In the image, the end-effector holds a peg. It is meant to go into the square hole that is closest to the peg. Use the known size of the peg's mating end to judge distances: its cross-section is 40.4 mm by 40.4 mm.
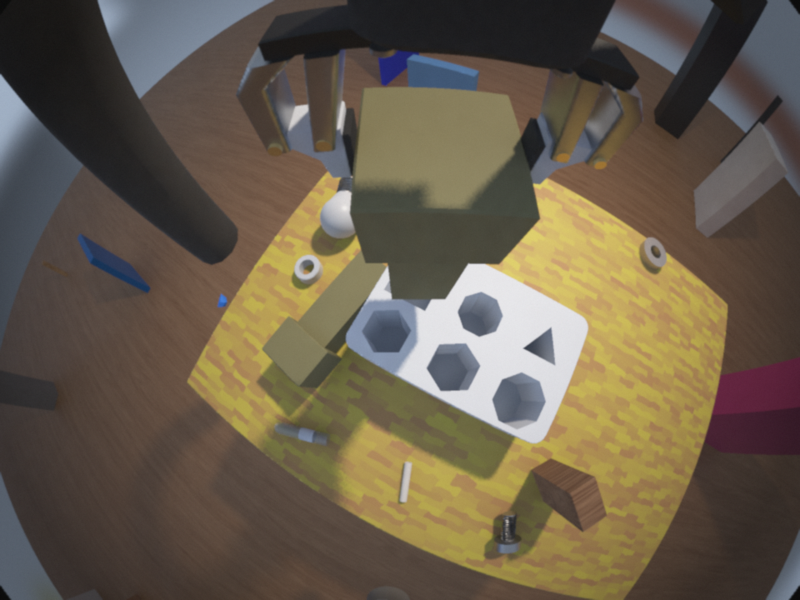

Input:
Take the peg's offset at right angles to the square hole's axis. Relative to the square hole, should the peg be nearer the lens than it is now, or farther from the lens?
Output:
Farther
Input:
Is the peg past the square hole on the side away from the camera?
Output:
No
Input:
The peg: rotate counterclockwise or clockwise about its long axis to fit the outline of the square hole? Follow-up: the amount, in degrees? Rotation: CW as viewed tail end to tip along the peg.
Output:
29° clockwise
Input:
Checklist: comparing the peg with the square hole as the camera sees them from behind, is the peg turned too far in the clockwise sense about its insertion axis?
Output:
No
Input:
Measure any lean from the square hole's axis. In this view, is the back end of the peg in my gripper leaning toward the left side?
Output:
No
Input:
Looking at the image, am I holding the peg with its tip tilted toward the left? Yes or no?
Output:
Yes
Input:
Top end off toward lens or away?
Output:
toward
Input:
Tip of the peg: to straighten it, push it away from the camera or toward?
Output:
Toward
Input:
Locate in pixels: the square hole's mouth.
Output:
[415, 280]
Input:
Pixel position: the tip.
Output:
[418, 273]
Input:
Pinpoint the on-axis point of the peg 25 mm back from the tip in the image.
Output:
[420, 262]
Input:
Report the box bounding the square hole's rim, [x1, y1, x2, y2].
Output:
[383, 252, 446, 311]
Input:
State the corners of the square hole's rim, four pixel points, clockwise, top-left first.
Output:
[406, 252], [446, 272], [425, 311], [383, 289]
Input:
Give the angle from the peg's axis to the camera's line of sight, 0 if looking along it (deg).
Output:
18
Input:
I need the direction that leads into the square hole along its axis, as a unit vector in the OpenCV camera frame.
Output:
[0.06, 0.30, 0.95]
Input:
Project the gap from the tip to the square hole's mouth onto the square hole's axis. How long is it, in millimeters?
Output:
Can't tell exactly at this size: about 28 to 57 mm. A closer look would settle it.
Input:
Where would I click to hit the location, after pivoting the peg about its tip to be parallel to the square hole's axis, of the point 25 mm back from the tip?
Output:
[418, 259]
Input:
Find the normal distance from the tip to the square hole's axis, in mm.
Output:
11.7
